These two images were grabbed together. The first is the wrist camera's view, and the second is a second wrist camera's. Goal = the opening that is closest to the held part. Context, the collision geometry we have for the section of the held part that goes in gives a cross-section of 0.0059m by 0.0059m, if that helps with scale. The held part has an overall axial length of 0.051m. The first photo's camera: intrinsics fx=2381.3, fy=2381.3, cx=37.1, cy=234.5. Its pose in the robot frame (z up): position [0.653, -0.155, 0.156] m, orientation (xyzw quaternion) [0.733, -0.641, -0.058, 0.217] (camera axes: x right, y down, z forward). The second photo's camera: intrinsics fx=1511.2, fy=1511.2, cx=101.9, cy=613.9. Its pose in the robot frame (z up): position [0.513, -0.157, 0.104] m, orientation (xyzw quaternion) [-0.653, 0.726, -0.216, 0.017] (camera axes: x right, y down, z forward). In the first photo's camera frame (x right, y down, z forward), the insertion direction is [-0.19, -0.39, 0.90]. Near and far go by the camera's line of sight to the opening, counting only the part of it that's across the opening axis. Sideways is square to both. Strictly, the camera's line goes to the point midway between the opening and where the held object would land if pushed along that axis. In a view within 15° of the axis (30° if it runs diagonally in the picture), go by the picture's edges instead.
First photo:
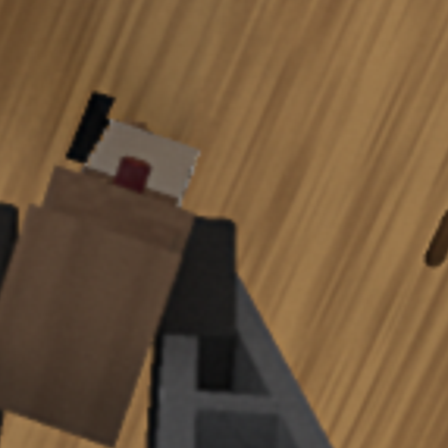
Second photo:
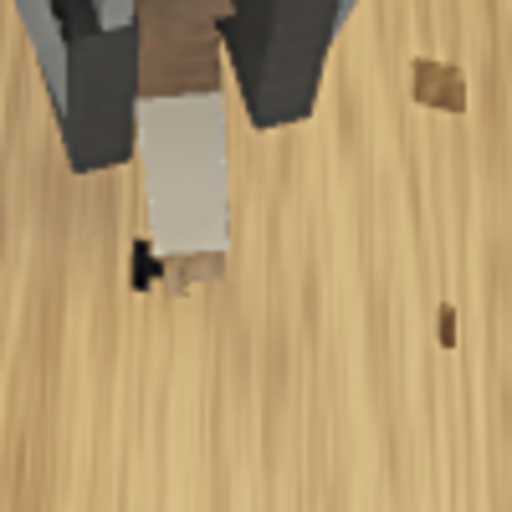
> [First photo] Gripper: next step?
Tilt the held part's rear end 18.8° right and 10.3° toward the bottom of the picture, pivoting on its tip. Roll it 3.4° clockwise, as seen from its rear end. Move the held part 2.6 mm left and 1.9 mm toward the top of the picture. Then slide it straight in.
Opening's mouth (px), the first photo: (112, 135)
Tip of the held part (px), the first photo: (148, 161)
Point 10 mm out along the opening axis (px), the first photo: (141, 181)
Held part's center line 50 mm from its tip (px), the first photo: (73, 324)
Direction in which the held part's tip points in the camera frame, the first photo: [0.14, -0.23, 0.96]
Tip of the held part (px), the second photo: (195, 272)
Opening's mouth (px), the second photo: (160, 269)
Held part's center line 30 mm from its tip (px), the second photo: (175, 46)
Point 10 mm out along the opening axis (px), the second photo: (191, 211)
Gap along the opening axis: 1.6 mm
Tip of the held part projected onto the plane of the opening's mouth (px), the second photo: (190, 281)
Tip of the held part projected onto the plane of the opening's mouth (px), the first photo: (144, 154)
